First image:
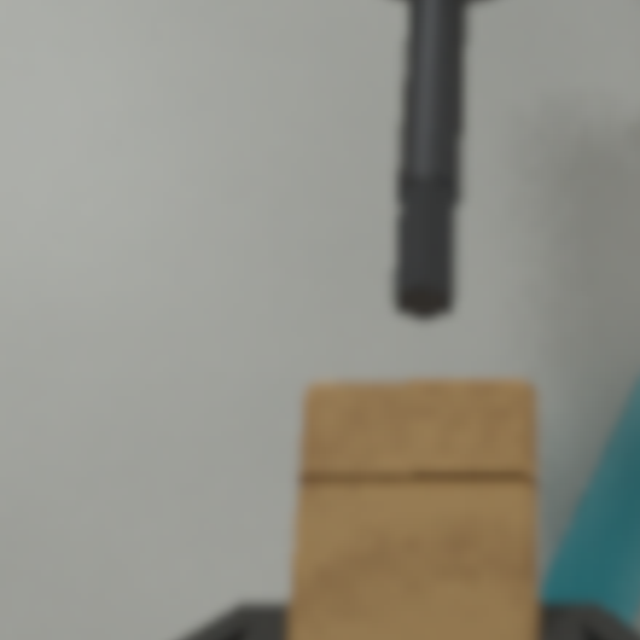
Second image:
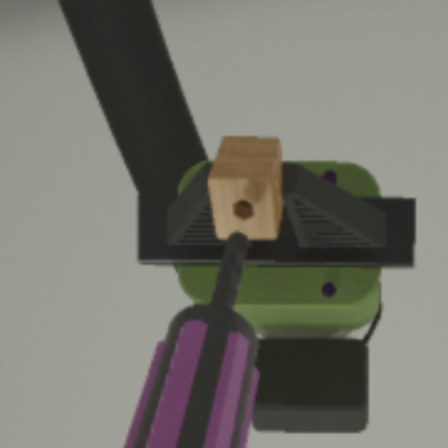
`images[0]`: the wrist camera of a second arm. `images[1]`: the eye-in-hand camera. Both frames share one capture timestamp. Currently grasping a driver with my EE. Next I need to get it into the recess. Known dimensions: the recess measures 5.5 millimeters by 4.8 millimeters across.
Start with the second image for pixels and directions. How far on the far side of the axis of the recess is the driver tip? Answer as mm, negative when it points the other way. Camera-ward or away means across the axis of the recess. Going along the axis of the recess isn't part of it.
+2.7

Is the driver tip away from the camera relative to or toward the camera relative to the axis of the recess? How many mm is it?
away, 2.7 mm

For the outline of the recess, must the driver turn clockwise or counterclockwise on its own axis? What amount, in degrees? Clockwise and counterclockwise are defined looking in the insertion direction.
Can't tell exactly from this view: somewhere between 19° clockwise and 13° counterclockwise. A closer look or another angle would help.
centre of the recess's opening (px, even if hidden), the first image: (426, 434)
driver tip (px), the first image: (423, 306)
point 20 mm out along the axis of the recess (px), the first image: (435, 209)
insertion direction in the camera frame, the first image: [0.00, 0.93, -0.38]
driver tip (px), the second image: (238, 239)
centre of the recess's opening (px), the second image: (243, 210)
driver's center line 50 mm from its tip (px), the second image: (205, 372)
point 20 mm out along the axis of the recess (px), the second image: (232, 253)
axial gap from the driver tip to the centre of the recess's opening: 9.1 mm
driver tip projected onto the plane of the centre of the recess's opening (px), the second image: (243, 220)
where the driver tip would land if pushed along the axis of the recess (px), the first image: (419, 416)

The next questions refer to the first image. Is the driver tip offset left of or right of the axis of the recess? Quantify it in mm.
left, 0.5 mm

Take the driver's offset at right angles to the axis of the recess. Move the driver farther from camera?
Yes

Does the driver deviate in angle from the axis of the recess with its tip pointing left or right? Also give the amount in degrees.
0°
